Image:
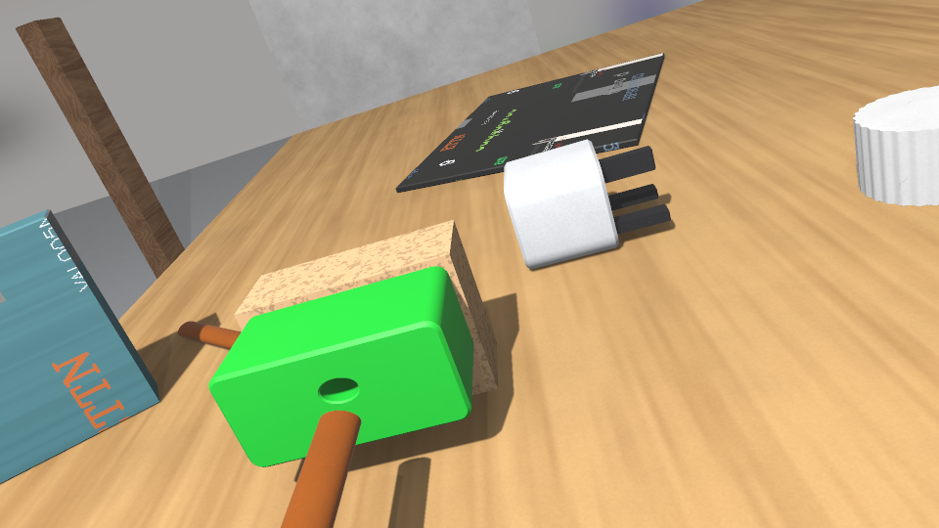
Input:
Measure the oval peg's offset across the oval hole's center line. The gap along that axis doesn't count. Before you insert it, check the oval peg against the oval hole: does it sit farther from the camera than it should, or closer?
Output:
Closer
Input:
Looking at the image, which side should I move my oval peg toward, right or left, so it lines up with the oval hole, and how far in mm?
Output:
Left, 2.3 mm
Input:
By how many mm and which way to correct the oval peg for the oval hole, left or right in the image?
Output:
2.3 mm left
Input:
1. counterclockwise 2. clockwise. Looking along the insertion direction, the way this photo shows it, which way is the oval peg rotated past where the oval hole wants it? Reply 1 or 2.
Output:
2
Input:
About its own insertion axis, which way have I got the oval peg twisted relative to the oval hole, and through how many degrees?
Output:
Clockwise, through 16 degrees.
